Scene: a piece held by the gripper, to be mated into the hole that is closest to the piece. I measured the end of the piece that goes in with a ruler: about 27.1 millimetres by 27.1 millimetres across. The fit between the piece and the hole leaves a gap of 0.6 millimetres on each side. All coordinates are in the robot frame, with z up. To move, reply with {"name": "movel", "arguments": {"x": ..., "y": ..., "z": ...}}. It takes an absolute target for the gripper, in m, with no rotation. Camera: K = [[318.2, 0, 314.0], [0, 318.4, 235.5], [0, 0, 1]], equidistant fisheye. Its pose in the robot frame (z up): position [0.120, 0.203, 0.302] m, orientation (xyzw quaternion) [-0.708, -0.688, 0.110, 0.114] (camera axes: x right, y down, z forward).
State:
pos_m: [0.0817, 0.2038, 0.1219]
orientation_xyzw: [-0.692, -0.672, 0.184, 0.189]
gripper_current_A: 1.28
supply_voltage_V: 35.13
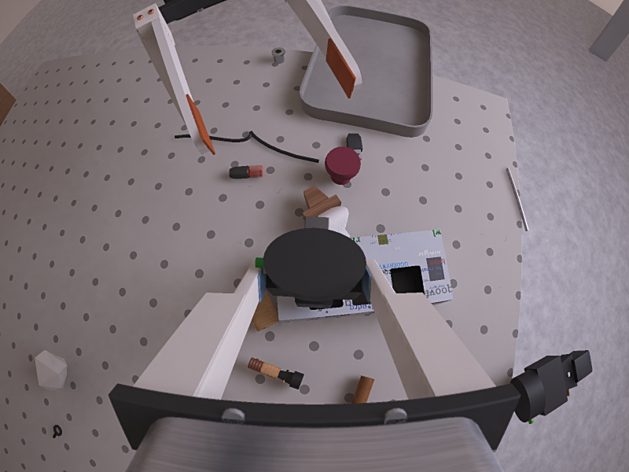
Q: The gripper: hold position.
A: {"name": "movel", "arguments": {"x": 0.0817, "y": 0.2038, "z": 0.1219}}
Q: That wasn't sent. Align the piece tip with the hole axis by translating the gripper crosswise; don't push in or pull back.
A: {"name": "movel", "arguments": {"x": 0.0812, "y": 0.2123, "z": 0.1219}}
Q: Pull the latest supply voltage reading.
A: 35.13 V
